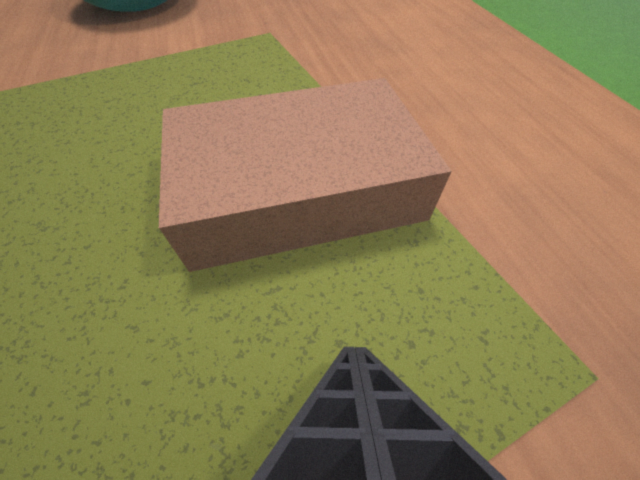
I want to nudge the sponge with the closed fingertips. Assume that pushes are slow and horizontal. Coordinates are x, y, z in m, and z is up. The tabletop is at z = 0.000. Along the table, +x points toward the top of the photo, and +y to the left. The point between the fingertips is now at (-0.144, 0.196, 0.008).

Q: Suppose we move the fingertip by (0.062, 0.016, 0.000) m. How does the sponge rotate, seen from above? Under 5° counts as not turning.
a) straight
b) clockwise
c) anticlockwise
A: a
